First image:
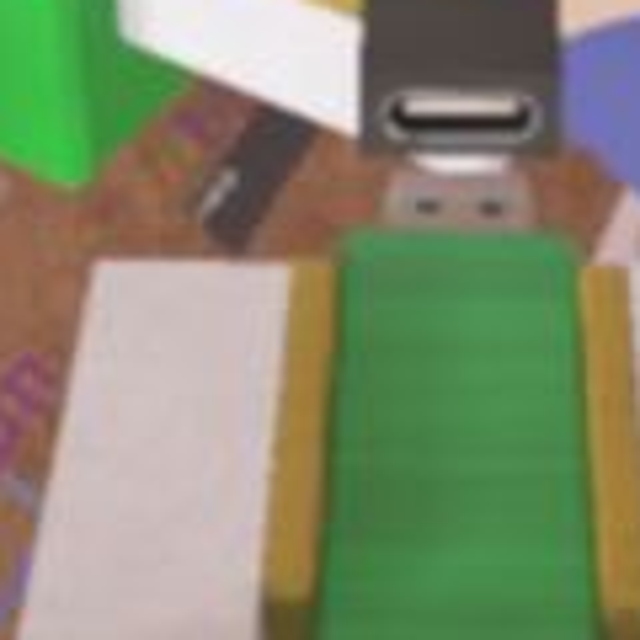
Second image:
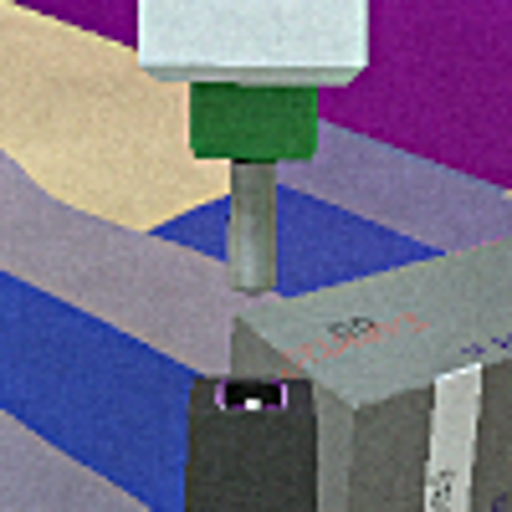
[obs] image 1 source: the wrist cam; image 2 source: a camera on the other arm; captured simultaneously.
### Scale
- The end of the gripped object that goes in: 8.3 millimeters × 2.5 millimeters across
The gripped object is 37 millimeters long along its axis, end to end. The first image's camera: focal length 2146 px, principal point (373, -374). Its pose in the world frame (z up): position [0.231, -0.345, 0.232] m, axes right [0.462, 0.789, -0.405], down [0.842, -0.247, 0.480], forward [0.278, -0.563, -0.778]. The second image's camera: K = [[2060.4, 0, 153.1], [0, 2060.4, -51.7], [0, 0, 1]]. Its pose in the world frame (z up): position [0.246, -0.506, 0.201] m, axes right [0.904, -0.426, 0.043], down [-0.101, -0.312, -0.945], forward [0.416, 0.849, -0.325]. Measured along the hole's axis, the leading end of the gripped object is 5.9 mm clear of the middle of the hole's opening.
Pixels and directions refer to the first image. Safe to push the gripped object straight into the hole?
Yes. It's lined up and straight, so guide it straight in.

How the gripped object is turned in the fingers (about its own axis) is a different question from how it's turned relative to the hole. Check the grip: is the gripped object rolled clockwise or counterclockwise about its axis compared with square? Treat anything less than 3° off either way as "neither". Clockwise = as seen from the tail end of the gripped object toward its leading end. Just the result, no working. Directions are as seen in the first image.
neither
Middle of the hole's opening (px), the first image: (460, 115)
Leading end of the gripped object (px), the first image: (459, 183)
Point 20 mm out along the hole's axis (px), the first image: (459, 371)
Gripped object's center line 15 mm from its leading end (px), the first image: (459, 384)
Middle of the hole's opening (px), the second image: (251, 395)
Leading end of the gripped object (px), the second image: (252, 285)
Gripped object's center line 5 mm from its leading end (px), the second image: (253, 191)
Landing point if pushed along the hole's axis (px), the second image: (251, 395)
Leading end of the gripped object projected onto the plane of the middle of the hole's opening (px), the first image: (460, 115)
